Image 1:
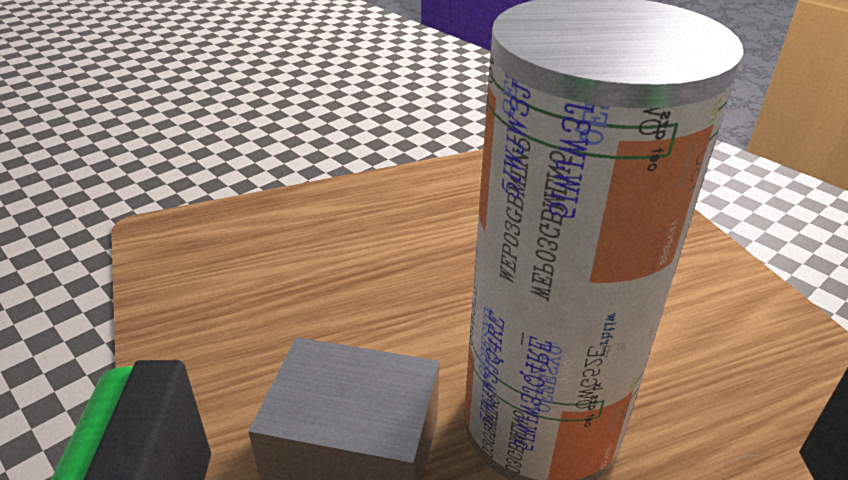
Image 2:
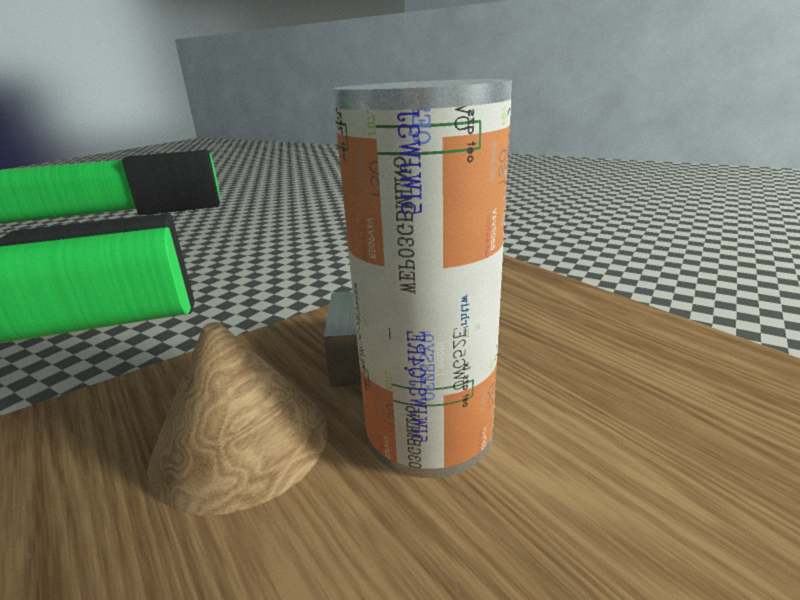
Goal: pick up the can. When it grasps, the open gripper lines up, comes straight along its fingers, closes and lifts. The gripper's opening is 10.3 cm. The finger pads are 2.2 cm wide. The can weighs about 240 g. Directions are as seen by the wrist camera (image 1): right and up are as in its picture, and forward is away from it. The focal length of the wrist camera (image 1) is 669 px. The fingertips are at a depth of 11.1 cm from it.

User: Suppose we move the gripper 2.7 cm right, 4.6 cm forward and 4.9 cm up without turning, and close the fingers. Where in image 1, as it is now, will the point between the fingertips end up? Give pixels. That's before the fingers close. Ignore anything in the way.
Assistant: (602, 150)

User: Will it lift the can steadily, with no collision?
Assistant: Yes.

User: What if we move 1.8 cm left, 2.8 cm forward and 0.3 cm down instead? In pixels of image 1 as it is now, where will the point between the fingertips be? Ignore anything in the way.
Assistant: (406, 389)

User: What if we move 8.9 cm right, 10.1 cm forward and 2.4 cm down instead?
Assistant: (753, 404)

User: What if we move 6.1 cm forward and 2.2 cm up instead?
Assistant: (481, 262)
